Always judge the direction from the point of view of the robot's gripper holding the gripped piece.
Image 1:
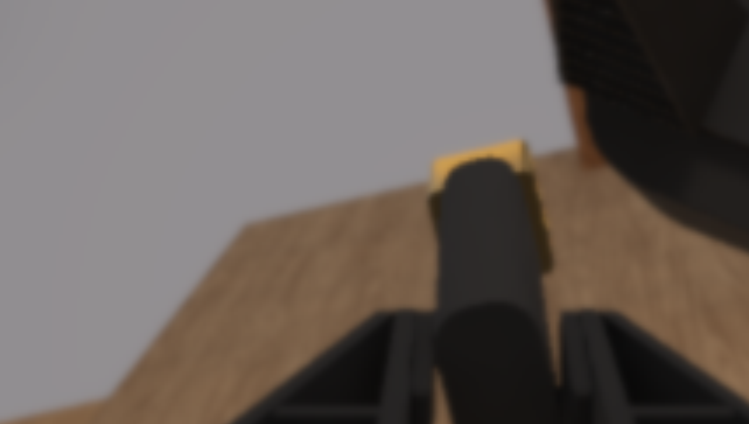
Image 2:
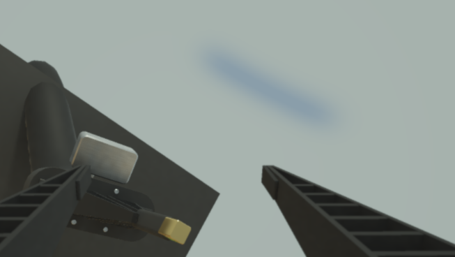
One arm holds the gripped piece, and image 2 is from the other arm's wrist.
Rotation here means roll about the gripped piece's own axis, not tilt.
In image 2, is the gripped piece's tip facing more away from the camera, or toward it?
Toward
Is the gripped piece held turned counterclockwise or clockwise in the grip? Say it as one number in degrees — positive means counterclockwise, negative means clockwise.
+14
